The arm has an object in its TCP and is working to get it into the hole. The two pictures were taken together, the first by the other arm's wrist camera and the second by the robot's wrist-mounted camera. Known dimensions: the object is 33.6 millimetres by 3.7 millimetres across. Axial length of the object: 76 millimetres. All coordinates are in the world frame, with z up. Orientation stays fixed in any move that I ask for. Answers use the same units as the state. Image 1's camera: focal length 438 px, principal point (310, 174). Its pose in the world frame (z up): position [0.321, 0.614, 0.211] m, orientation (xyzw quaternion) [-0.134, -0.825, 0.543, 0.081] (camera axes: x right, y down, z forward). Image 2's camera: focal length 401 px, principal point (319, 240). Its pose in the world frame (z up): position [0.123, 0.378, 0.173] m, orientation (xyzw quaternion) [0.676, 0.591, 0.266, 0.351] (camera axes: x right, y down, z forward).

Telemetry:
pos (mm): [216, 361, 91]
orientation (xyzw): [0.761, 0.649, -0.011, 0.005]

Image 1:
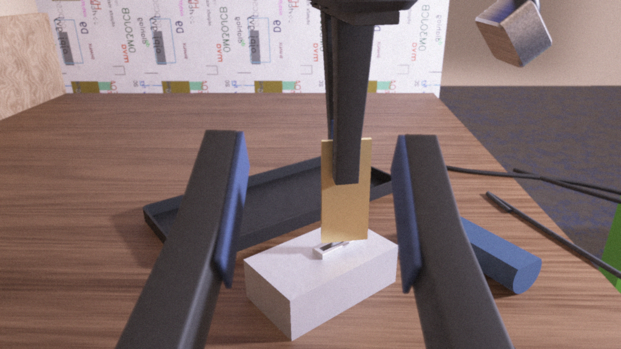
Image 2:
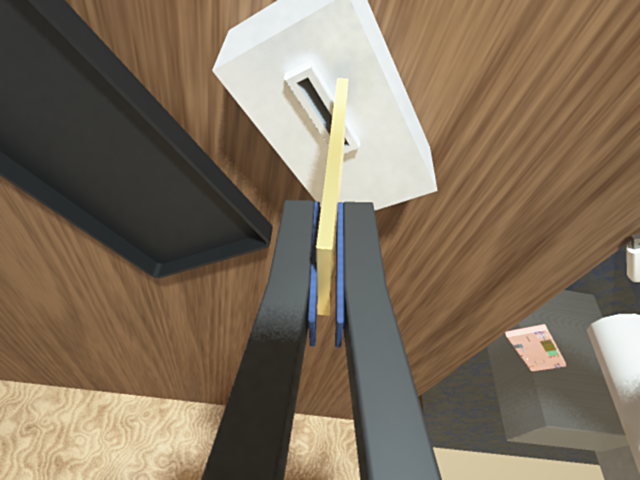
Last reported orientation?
[0.761, 0.649, -0.011, 0.005]
